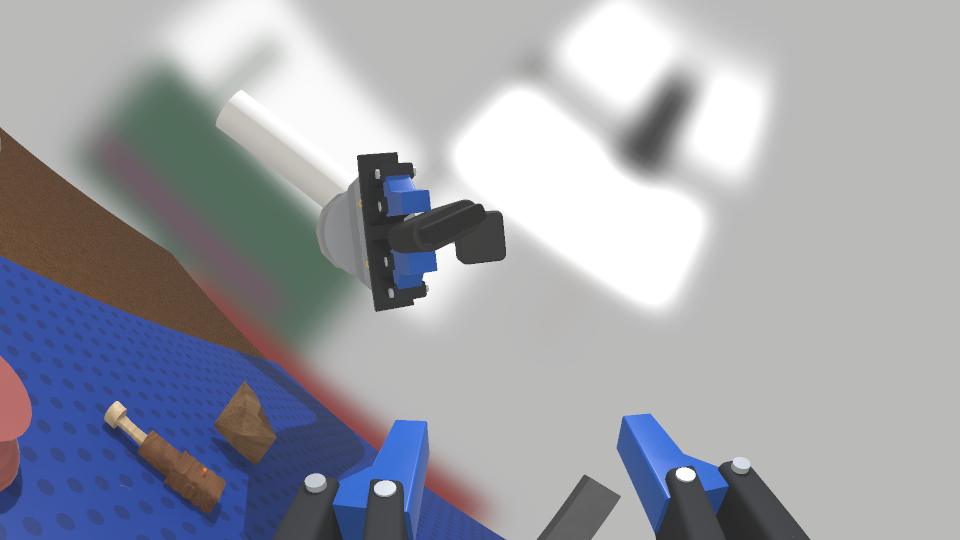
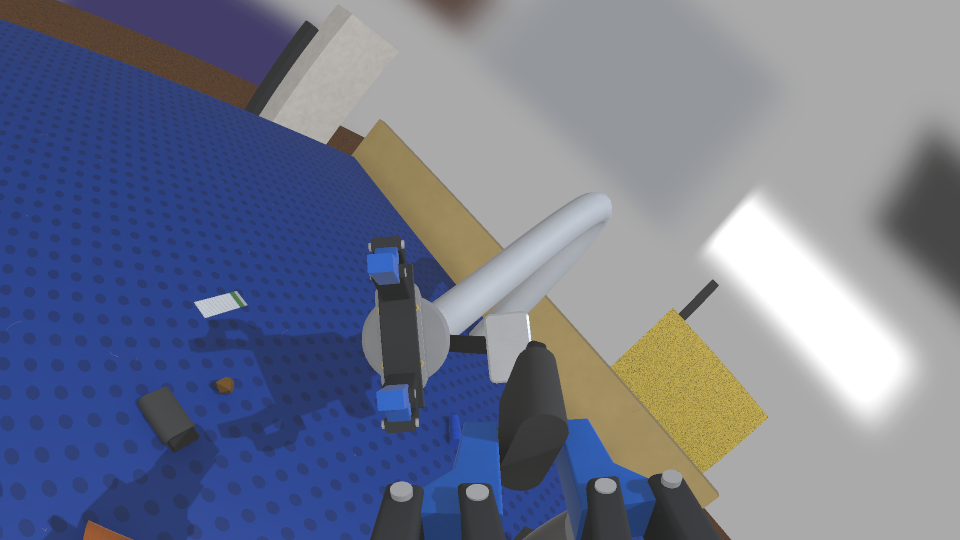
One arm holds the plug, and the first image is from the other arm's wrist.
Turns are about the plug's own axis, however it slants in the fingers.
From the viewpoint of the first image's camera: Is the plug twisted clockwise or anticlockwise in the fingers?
anticlockwise
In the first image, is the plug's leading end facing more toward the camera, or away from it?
toward
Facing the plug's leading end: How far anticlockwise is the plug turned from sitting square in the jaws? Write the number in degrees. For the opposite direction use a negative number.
17.2
